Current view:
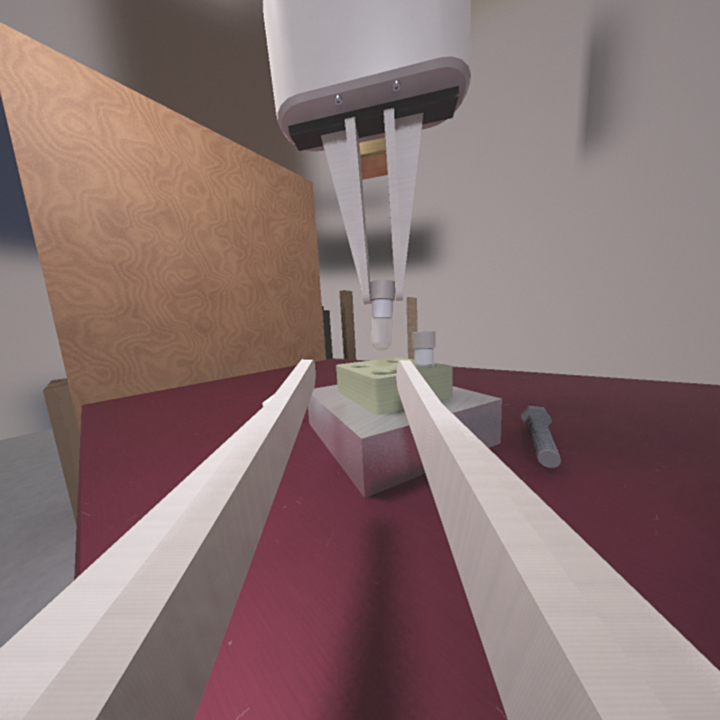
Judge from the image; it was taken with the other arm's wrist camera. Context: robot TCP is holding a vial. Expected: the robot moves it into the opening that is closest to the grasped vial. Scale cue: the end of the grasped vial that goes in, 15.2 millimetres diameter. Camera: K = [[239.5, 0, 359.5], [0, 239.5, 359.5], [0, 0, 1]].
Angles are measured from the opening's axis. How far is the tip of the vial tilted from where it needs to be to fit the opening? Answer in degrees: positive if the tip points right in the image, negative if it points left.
-4°
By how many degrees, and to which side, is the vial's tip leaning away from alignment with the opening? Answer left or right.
4 degrees, left
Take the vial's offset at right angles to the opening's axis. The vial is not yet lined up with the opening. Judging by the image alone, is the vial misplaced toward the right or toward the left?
Toward the left
